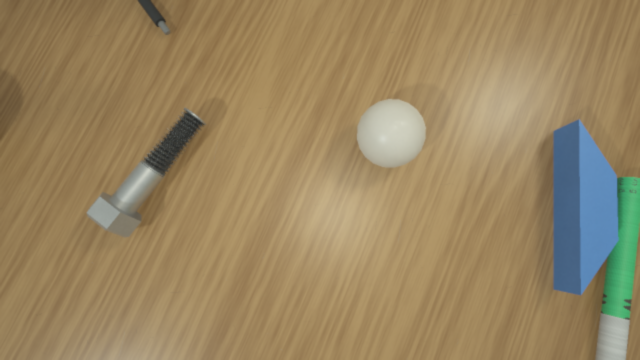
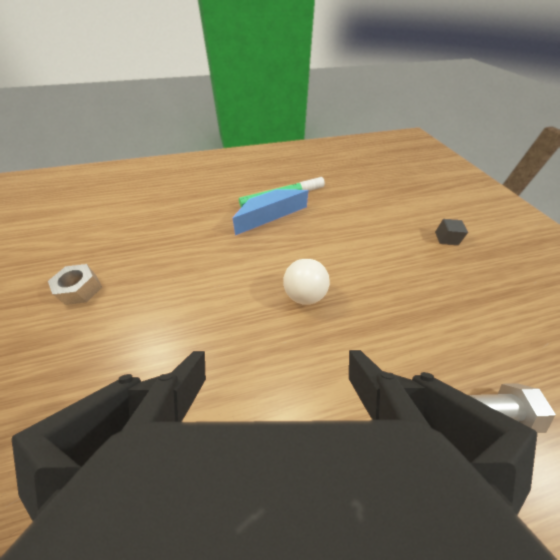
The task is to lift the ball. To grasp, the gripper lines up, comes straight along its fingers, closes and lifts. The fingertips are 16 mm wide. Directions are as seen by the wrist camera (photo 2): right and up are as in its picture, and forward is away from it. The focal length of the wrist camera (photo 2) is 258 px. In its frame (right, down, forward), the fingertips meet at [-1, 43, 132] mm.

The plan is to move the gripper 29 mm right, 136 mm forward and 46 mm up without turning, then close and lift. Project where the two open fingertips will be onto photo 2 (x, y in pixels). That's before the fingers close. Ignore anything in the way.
[271, 277] and [341, 276]

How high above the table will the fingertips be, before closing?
30 mm

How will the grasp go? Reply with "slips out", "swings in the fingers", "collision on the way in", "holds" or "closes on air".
holds
